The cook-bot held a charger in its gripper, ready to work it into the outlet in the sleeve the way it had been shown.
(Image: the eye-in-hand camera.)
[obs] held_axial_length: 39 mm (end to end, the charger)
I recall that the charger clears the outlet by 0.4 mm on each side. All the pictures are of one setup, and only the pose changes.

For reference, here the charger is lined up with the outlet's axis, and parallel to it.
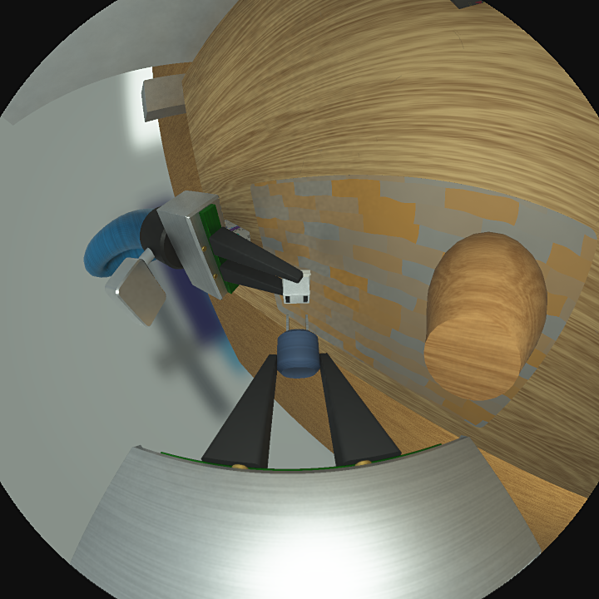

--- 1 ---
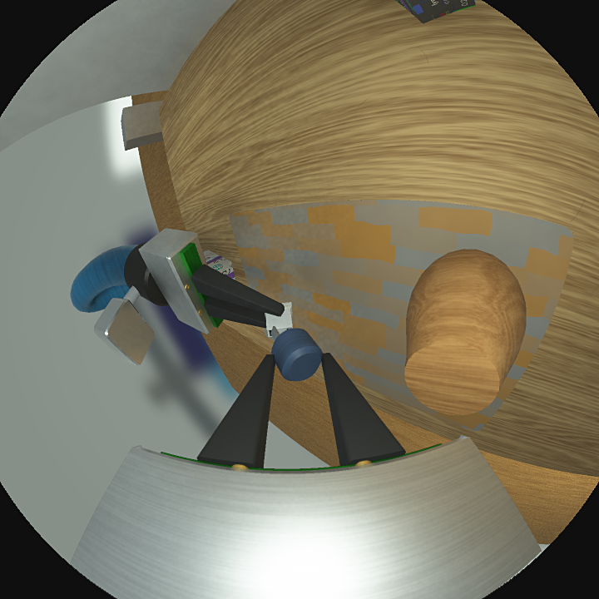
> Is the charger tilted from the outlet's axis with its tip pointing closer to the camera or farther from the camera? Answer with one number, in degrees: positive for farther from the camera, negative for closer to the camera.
17.5
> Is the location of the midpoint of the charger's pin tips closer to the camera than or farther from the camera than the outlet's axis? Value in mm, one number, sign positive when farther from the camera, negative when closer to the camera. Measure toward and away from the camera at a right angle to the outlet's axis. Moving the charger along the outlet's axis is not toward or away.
-6
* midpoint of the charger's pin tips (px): (280, 330)
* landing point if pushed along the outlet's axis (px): (280, 327)
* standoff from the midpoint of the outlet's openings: 2 mm

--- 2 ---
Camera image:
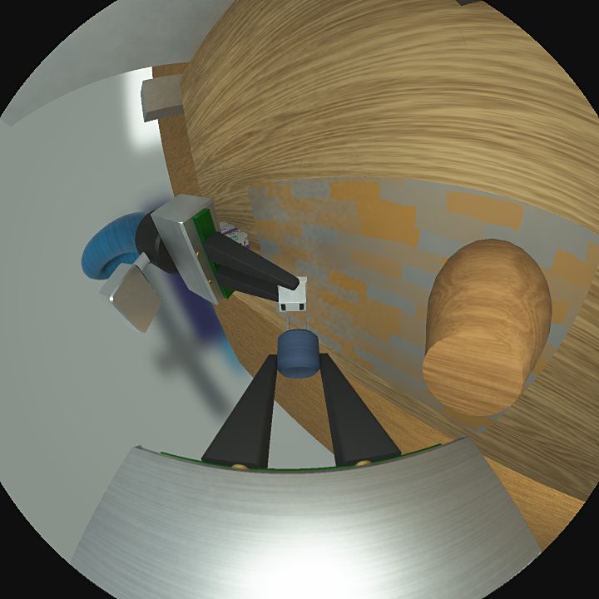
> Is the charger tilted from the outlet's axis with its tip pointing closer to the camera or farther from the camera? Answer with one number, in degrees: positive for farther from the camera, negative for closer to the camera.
0.4
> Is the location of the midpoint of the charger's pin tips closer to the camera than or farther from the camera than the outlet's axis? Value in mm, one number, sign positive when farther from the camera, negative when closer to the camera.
0
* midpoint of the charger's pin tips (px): (297, 317)
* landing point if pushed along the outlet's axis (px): (297, 307)
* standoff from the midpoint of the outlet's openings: 8 mm

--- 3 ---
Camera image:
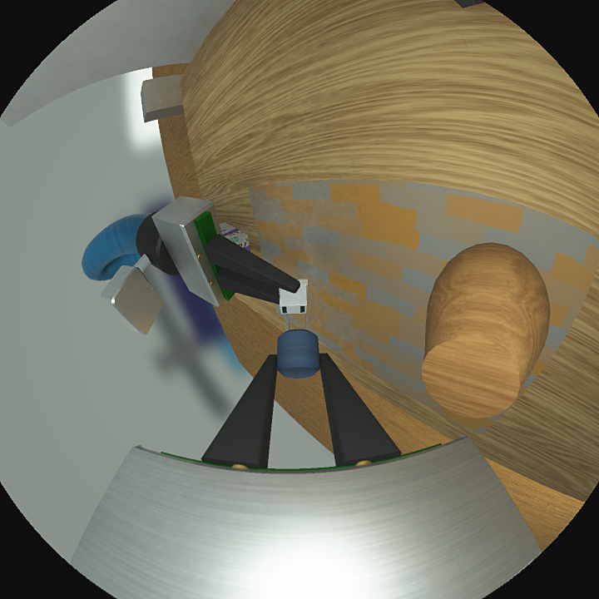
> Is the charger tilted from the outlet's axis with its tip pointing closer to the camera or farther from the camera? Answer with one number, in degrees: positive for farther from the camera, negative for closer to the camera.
0.0
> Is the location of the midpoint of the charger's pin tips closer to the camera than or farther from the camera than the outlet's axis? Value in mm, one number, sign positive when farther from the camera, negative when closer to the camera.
-2
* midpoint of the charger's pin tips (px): (297, 316)
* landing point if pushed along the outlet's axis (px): (296, 308)
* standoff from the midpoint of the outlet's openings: 7 mm
